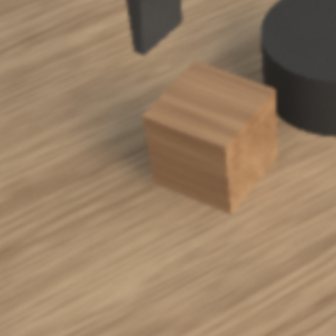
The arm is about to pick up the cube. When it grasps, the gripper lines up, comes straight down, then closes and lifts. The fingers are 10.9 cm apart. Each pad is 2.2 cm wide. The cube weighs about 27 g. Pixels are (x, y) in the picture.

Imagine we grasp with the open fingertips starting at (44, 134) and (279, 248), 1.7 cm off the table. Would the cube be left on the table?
Yes.
